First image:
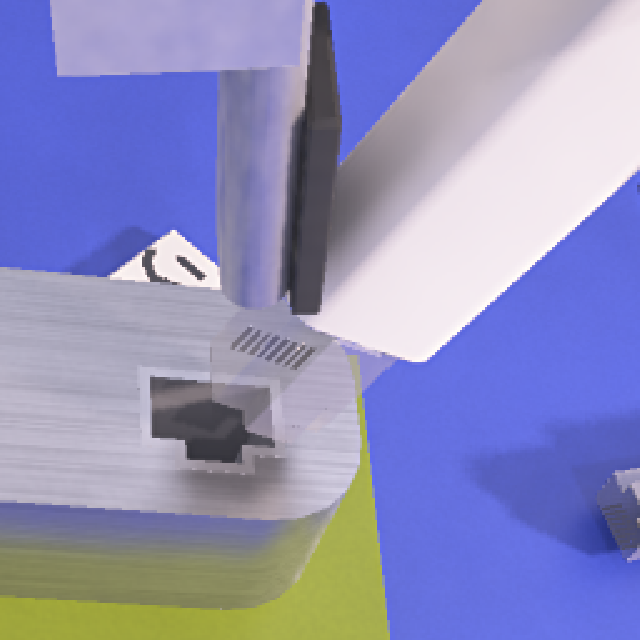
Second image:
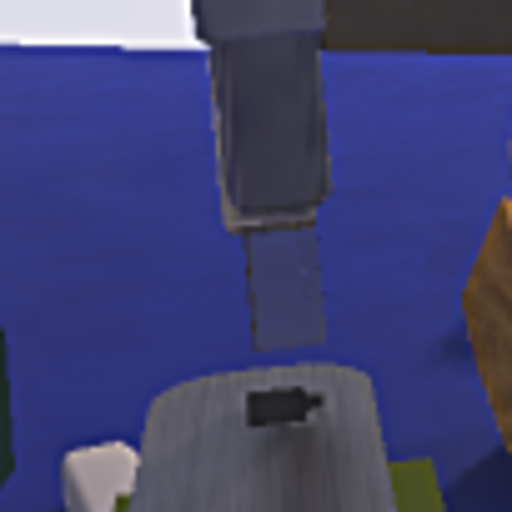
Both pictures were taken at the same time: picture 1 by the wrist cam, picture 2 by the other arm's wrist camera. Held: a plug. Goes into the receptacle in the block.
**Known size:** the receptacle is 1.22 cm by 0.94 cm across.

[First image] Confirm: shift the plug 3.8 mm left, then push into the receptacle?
No. Swing the plug's top 16.8° left and 6.1° to the near side, pivoting on its leading end. Then make that move, and slide it straight in.
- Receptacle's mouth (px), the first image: (211, 412)
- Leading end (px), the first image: (262, 389)
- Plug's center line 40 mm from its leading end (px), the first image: (551, 97)
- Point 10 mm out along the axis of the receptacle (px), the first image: (235, 348)
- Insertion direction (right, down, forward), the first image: [-0.18, 0.44, 0.88]
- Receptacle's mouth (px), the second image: (276, 406)
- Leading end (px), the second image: (282, 348)
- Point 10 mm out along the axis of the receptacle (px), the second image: (267, 328)
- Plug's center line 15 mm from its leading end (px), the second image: (271, 228)
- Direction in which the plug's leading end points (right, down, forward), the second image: [0.10, 0.99, -0.09]
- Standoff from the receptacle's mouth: 6.1 mm
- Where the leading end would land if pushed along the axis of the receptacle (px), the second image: (287, 395)
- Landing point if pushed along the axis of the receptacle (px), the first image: (247, 426)
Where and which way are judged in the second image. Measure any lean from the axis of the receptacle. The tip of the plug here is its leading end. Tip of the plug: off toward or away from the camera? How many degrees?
Toward, 17.9°
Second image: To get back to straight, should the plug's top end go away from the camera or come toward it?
Toward
